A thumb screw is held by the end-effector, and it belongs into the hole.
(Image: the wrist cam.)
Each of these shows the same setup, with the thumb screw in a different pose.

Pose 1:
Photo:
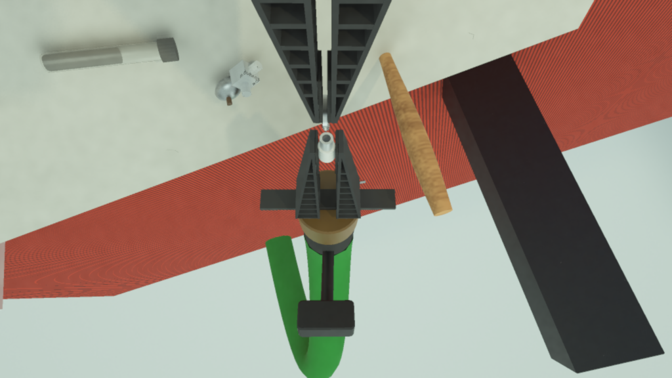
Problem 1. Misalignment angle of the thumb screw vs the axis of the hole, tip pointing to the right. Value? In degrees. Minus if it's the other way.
0.4
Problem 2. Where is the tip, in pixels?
(326, 127)
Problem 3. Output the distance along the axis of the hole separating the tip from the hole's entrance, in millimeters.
12 mm

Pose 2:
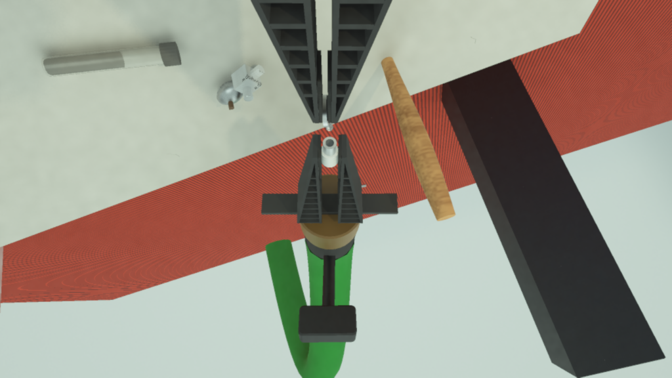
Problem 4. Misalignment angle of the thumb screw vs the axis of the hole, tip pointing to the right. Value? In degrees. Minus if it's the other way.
6.1
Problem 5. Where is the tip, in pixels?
(329, 128)
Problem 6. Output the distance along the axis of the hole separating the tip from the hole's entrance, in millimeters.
11 mm

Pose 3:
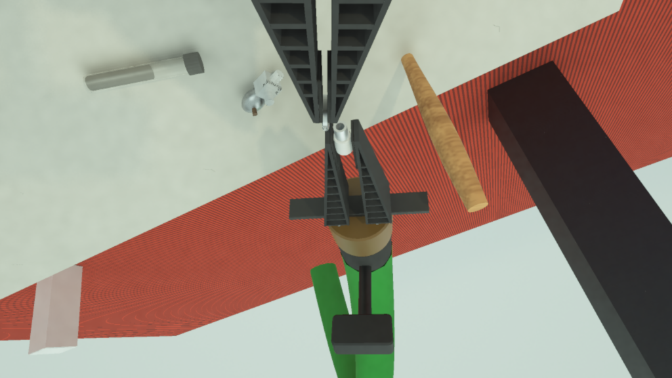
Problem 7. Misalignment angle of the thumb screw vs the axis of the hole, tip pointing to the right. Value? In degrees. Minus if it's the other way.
-7.1
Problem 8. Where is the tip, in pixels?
(325, 128)
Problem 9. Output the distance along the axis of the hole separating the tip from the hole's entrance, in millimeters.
6 mm

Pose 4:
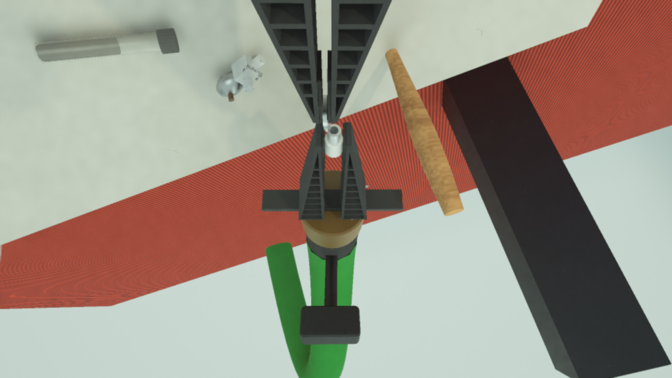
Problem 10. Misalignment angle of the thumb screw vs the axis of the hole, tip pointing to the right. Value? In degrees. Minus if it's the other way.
2.3
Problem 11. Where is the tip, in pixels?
(327, 128)
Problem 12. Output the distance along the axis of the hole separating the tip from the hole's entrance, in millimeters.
0 mm

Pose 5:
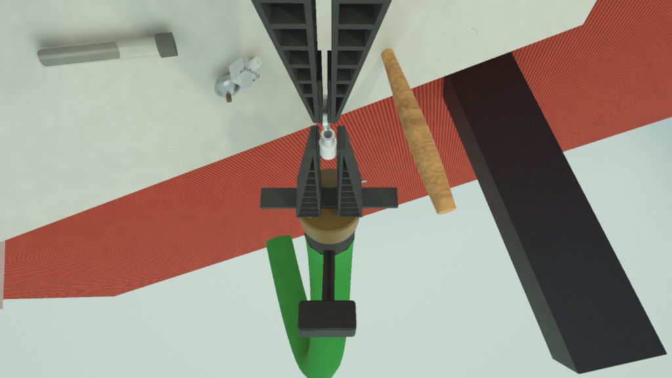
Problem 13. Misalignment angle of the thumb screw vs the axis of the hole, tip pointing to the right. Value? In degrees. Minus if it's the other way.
0.5
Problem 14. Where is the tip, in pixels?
(326, 128)
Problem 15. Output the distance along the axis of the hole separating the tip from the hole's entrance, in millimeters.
6 mm

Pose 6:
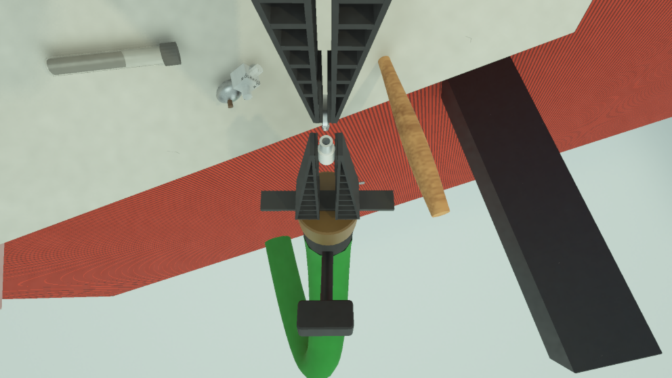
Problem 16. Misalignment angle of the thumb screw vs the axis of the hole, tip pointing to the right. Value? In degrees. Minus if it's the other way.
0.0
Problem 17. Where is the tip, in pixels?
(325, 128)
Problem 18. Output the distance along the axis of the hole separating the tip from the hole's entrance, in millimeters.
16 mm

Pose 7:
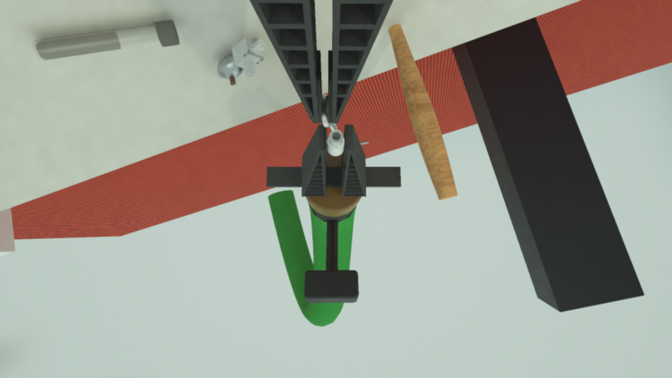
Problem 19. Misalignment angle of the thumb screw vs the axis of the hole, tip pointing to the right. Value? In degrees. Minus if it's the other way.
13.7
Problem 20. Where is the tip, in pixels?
(334, 128)
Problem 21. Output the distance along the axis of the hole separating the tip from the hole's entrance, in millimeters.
9 mm

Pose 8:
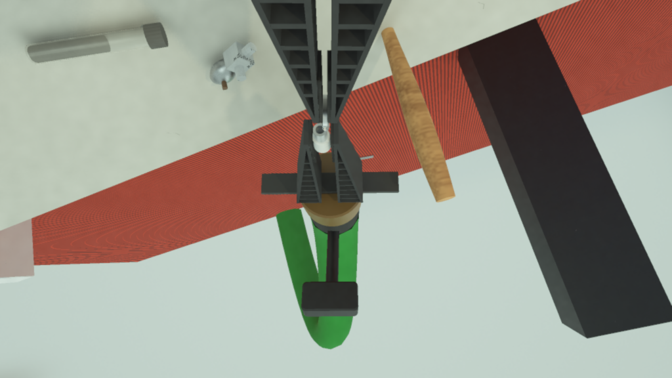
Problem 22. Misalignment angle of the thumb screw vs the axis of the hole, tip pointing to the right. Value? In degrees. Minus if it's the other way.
-3.2
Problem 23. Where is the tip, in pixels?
(325, 128)
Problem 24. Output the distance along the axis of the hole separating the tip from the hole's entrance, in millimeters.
2 mm
